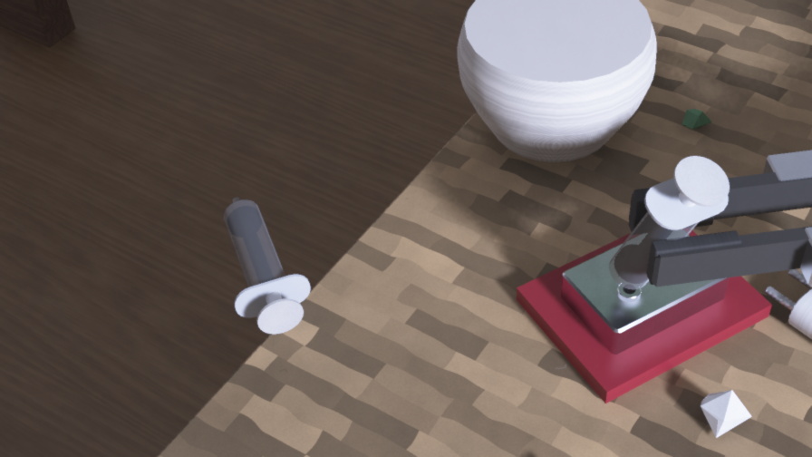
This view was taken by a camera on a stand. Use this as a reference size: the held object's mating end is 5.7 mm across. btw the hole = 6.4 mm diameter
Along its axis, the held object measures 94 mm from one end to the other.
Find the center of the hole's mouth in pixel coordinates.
(629, 289)
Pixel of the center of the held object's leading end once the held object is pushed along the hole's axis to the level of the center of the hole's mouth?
(619, 290)
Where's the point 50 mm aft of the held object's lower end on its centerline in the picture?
(660, 231)
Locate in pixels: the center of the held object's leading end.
(620, 281)
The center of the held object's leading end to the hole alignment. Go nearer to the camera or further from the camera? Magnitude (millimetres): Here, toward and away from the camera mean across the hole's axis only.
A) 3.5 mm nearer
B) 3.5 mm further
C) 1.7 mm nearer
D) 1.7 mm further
D
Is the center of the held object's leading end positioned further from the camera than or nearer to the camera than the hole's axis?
Nearer
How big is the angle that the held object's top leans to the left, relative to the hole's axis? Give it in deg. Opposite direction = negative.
-18
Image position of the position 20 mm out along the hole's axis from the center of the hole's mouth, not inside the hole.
(633, 262)
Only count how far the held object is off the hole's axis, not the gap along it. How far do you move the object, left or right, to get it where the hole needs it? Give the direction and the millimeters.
5.0 mm right
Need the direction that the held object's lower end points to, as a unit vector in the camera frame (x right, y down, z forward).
[-0.21, 0.50, 0.84]
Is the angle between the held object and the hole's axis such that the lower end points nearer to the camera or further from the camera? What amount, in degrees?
Further, 10 degrees
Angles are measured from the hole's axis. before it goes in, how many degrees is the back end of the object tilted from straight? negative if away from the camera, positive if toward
+10°
